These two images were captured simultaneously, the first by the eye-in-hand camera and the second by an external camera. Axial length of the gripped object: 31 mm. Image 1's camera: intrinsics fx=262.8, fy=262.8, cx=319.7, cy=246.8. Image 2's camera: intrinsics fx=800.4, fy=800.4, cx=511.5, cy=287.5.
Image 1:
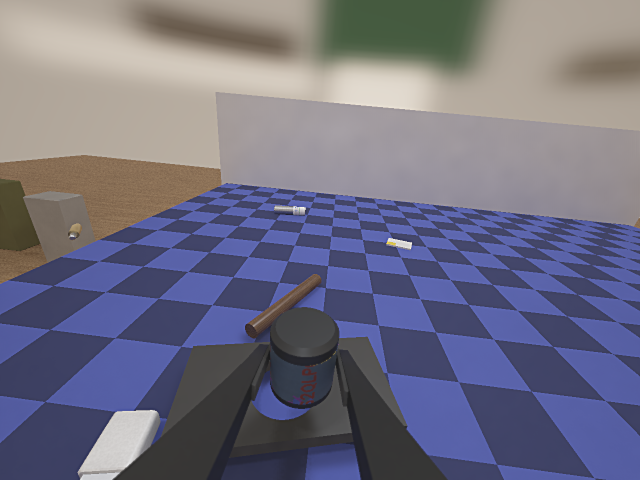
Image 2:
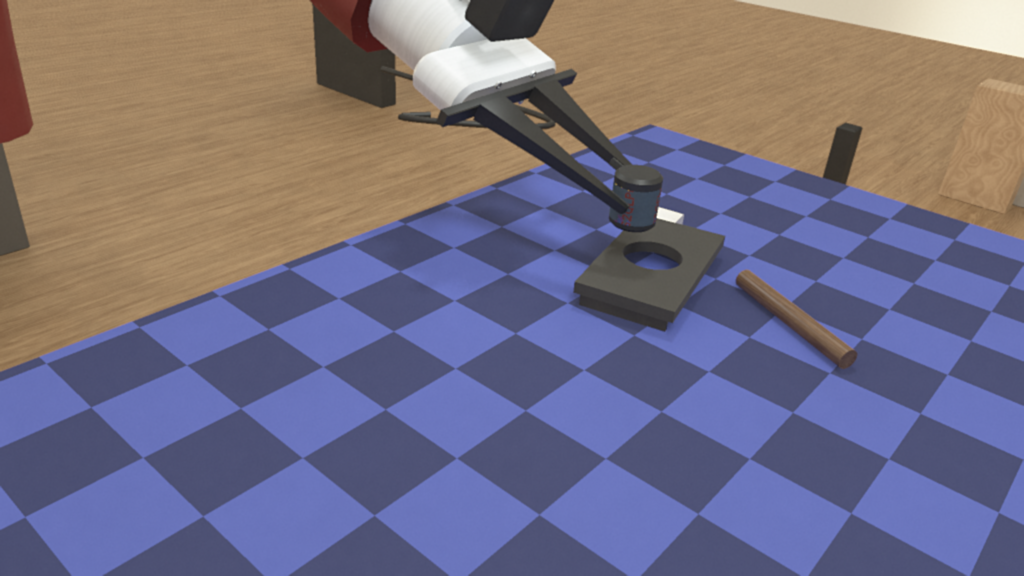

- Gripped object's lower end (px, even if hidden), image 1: (301, 381)
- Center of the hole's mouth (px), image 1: (285, 385)
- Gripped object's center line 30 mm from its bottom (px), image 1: (305, 328)
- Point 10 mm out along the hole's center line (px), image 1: (285, 370)
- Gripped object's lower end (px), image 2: (631, 223)
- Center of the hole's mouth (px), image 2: (652, 255)
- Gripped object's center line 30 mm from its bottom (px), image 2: (639, 174)
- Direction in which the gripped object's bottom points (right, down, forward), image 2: [-0.06, 0.86, 0.50]
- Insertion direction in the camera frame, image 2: [-0.07, 0.86, 0.50]
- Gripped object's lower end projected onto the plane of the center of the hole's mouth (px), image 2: (627, 252)
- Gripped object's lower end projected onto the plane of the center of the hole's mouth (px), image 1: (298, 410)
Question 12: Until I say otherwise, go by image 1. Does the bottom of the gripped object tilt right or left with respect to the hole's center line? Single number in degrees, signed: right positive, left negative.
0
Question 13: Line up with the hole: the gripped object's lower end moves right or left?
Left
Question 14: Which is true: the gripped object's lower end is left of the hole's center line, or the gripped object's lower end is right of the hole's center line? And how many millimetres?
Right, 7.4 mm
